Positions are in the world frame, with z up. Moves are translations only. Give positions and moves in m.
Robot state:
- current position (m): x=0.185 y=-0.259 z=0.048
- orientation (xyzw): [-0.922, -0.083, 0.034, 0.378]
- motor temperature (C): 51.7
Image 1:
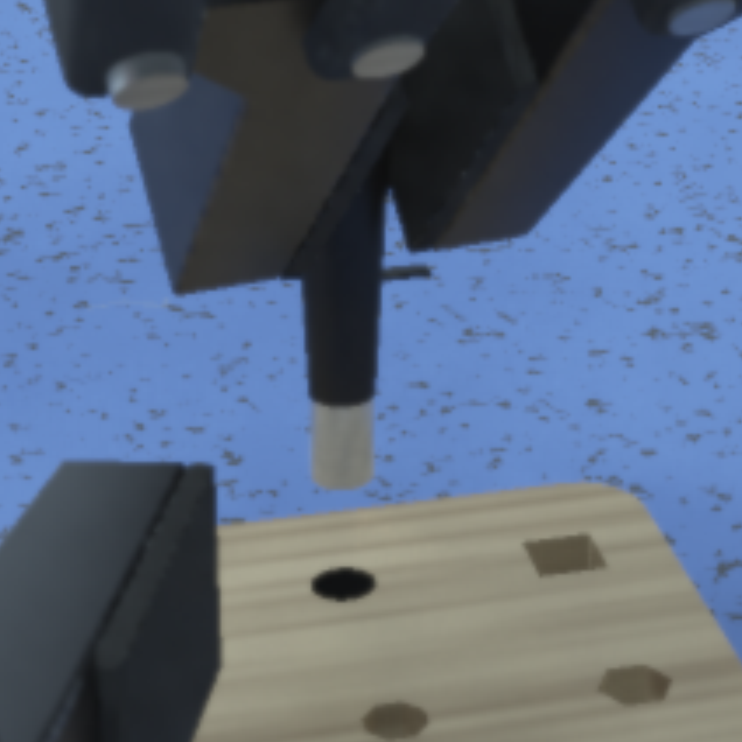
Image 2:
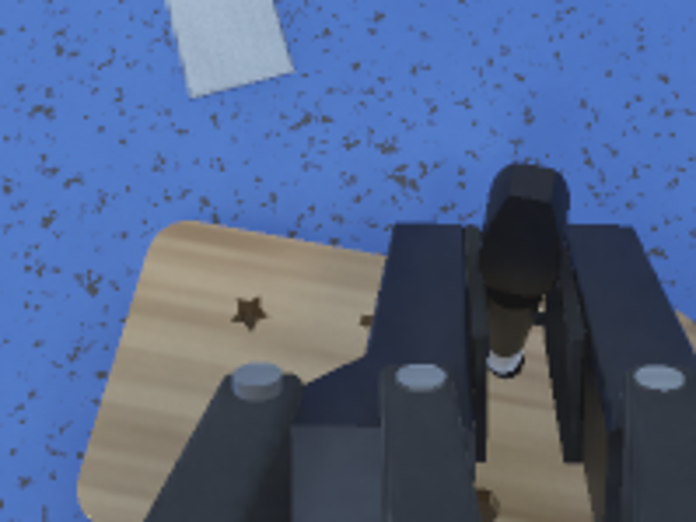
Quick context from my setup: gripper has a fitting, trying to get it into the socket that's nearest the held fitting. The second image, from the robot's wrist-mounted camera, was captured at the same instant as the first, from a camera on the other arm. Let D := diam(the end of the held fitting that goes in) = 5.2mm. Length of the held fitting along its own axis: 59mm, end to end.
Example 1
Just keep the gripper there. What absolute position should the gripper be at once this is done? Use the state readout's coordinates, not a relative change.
x=0.185 y=-0.259 z=0.048
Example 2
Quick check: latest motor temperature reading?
51.7 C
